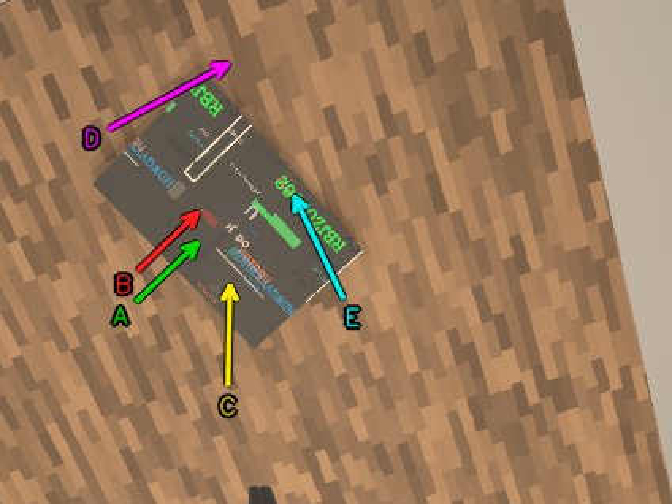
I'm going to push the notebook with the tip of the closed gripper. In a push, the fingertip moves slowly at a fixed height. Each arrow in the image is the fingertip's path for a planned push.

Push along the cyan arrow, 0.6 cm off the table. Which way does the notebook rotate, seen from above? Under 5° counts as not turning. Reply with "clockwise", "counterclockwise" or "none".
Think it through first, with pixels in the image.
The push goes from (342, 297) to (295, 197).
In the image, it goes mostly up.
The center of mass is at (229, 217).
The push's line passes right of the center of mass.
Pushing up, right of the center of mass, turns it counterclockwise.
Answer: counterclockwise
